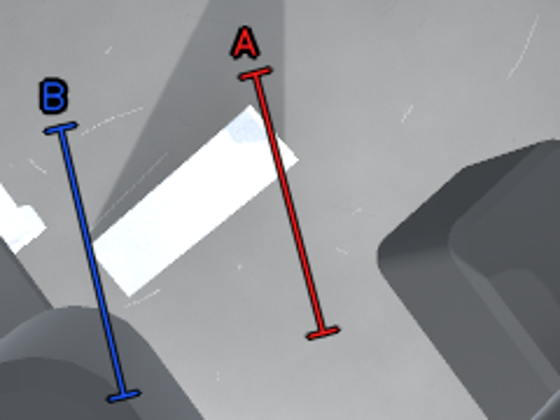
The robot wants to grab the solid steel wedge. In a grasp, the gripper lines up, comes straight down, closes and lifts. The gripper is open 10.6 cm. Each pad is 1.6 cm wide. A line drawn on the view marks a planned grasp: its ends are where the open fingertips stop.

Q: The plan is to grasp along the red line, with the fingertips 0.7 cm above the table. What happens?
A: It's held firmly, and lifts cleanly.
